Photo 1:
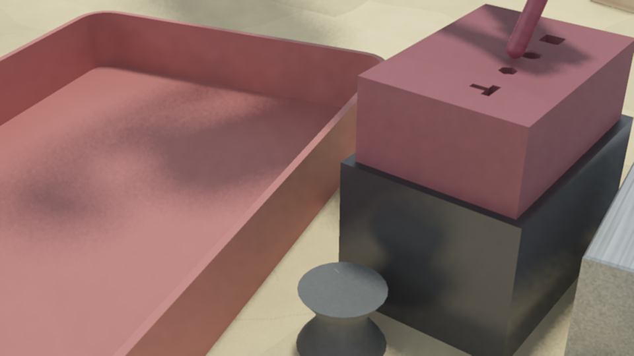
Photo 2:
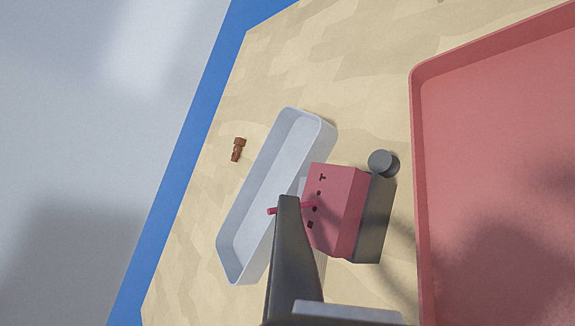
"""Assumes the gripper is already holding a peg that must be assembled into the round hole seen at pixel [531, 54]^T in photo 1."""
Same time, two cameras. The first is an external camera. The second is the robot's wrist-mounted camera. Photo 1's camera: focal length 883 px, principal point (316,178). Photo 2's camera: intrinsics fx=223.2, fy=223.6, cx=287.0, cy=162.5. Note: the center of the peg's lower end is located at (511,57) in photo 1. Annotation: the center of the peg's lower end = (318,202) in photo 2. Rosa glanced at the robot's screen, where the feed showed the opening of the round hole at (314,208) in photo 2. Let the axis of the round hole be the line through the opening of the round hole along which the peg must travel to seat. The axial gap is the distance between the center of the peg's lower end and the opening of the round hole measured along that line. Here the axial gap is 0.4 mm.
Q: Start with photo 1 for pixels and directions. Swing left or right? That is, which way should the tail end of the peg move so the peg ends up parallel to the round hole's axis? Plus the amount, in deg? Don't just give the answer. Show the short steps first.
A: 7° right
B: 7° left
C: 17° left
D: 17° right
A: Tip at (511,57)
10 mm back along its center line: (527,22)
If it were straight, that would be at (516,21)
The difference has a component of 11.4 px right
At about 3.93 px/mm, that's 11.4 / 3.93 = 2.9 mm
Its tail end leans asin(2.9 / 10) = 17° that way, so its tip points left
Answer: C
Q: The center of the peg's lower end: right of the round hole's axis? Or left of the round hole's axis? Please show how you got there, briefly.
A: Tip at (511,57), round hole at (531,54)
Gap along the axis ≈ 0.4 mm
Pushed straight in, it lands at (511,59)
Its miss has a component of 18.6 px left
Scale that way ≈ 3.84 px/mm
Offset = 18.6 / 3.84 = 4.8 mm
Answer: Left
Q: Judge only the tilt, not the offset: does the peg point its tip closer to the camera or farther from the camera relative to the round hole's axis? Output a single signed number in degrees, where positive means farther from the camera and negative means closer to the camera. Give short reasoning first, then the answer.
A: If it were straight, the peg would be seen about 68° from end-on
It's seen about 84° from end-on
Its tail end leans 84 - 68 = 16° farther from the camera, so its tip points closer to the camera
Answer: -16
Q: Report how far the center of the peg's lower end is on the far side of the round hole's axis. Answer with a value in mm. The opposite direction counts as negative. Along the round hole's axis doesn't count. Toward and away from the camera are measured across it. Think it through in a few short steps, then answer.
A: Photo 1: tip at (511,57), round hole at (531,54)
Photo 2: tip at (318,202), round hole at (314,208)
Let g be the gap along the axis, d the offset away from photo 1's camera, and s the offset to the right in photo 1
s ≈ -4.9 mm
In photo 1 it looks -1.3 mm out along the axis: 0.93 g + 0.37 d = -1.3
In photo 2 it looks -5.8 mm across the axis (down is positive): 0.94 d + 0.33 s = -5.8
Solving: g = 0.4 mm, d = -4.4 mm
Answer: -4.4
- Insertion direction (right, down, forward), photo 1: [0.00, 0.86, 0.51]
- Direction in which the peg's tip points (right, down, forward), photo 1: [-0.35, 0.89, 0.30]
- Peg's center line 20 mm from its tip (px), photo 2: (298,206)
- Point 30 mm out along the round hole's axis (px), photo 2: (288,202)
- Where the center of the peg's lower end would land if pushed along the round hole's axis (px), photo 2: (318,202)
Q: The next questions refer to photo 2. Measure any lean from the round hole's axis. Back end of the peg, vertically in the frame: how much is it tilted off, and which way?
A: 21°, down
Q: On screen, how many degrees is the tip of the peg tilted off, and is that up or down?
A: 21°, up
